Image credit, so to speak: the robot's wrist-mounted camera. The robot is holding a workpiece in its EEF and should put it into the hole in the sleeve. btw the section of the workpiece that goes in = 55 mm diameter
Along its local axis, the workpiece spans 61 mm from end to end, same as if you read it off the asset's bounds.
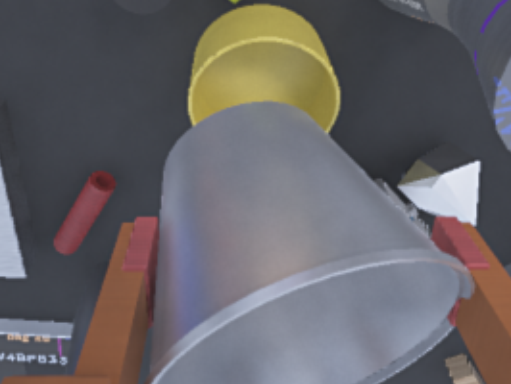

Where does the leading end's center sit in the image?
[244, 163]

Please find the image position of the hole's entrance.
[264, 106]

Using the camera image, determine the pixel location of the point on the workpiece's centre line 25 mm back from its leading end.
[268, 227]

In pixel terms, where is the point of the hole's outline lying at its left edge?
[192, 111]

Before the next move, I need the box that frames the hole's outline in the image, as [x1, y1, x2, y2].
[192, 41, 336, 161]

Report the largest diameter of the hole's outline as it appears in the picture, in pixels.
145

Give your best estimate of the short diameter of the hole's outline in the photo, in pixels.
120

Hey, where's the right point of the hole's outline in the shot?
[336, 100]

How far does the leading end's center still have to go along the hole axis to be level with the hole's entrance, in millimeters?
30 mm

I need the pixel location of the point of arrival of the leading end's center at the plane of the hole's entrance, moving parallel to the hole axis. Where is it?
[242, 111]

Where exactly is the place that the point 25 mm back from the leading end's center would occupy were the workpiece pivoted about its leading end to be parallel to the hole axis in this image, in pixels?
[247, 222]

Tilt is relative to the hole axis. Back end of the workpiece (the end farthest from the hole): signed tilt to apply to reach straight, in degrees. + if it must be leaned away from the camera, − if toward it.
-9°

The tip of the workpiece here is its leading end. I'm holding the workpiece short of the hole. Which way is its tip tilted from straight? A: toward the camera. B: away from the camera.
A

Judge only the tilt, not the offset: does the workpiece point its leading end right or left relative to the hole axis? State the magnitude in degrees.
14 degrees left

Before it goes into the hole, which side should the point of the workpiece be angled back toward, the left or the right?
It should be angled back toward the right.

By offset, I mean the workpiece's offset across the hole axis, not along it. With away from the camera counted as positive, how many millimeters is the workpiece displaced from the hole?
2 mm

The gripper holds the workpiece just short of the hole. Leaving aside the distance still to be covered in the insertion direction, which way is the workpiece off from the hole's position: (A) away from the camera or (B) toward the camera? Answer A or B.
A
